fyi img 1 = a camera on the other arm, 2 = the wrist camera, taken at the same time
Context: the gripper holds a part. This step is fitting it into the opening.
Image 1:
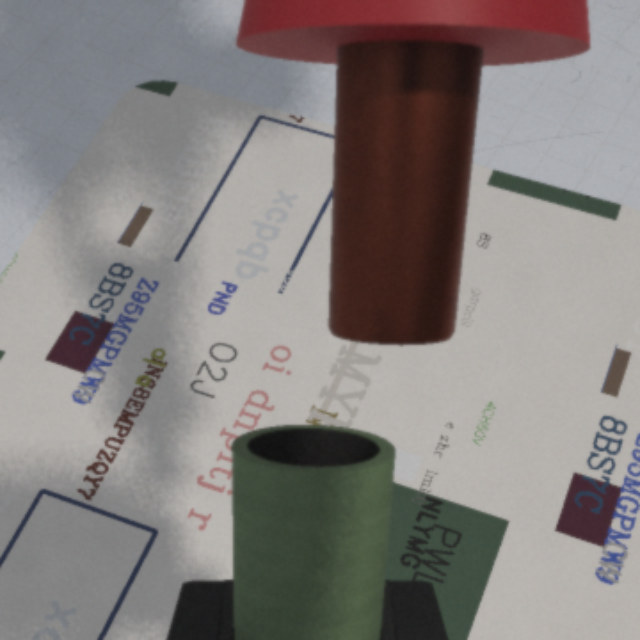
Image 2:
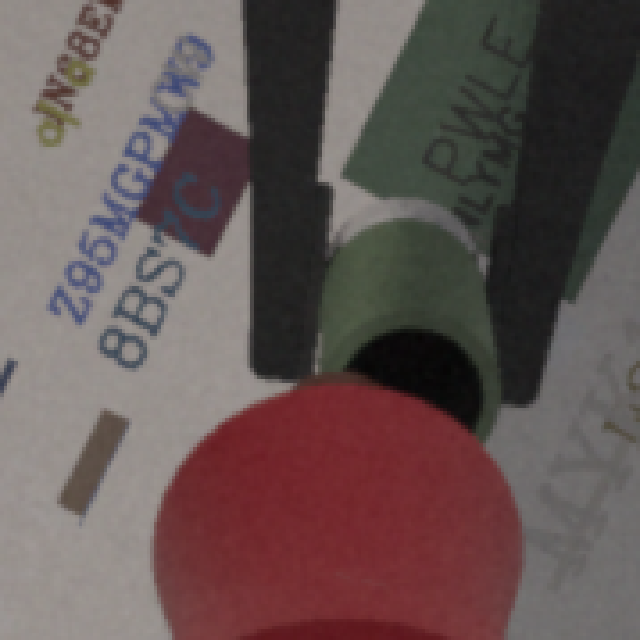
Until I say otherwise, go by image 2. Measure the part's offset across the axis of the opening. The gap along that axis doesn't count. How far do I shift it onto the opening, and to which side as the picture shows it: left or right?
6 mm to the right
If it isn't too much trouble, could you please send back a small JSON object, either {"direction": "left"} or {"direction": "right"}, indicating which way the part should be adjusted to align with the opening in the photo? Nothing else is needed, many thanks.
{"direction": "right"}
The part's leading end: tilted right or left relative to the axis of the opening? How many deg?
0°
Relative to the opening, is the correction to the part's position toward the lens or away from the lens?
Away from the lens
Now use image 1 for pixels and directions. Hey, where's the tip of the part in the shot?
[390, 334]
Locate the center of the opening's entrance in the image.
[313, 446]
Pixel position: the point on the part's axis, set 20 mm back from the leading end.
[408, 65]
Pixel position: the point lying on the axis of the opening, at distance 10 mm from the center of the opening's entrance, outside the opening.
[317, 338]
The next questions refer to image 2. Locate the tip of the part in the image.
[335, 436]
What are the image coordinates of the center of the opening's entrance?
[409, 400]
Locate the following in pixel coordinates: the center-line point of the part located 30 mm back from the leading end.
[338, 630]
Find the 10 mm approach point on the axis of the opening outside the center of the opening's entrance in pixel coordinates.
[413, 452]
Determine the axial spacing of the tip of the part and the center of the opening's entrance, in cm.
1.1 cm
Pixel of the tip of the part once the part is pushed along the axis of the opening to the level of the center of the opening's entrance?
[335, 381]
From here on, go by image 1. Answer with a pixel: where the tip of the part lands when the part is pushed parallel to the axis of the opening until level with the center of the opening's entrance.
[382, 451]
